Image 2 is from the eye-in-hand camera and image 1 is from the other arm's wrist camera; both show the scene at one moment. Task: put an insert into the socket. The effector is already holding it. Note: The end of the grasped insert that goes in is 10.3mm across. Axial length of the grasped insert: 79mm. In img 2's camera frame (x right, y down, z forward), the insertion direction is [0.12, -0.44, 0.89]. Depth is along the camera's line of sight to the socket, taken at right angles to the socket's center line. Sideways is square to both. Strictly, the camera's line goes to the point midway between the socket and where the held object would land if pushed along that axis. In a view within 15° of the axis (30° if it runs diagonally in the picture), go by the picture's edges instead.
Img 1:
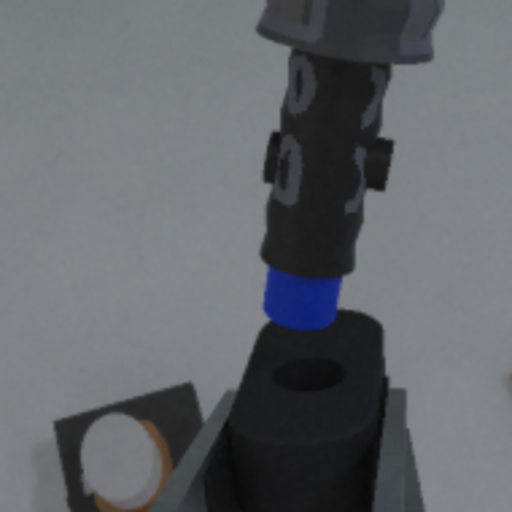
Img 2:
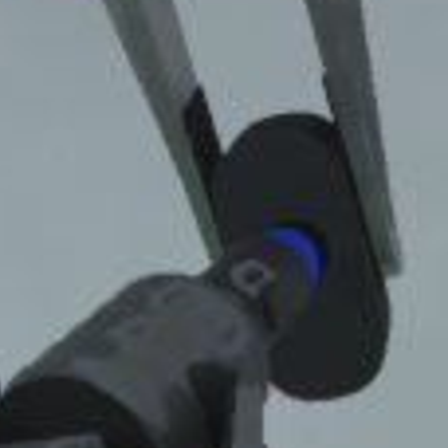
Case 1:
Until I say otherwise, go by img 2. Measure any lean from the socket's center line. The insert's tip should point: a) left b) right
a
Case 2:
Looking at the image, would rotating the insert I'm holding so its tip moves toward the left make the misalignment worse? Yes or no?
No
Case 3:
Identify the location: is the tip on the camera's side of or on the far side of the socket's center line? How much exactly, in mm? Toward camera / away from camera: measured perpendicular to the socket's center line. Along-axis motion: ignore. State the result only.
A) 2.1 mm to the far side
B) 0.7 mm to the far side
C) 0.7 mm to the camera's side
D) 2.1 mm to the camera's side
D
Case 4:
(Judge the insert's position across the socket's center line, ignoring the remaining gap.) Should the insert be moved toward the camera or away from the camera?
away from the camera
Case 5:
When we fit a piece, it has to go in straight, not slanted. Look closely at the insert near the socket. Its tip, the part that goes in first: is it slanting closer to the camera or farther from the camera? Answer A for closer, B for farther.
A
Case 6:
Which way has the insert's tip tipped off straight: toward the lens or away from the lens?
Toward the lens, by 6°.
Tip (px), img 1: [298, 313]
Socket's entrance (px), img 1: [309, 374]
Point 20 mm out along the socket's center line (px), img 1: [301, 246]
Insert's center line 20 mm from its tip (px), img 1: [320, 179]
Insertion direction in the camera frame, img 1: [0.00, 0.86, 0.51]
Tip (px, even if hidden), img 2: [285, 261]
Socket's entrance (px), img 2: [294, 253]
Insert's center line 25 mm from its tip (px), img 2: [222, 321]
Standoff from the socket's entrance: 10.7 mm
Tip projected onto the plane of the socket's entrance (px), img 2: [294, 239]
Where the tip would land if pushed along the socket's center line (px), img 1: [303, 381]
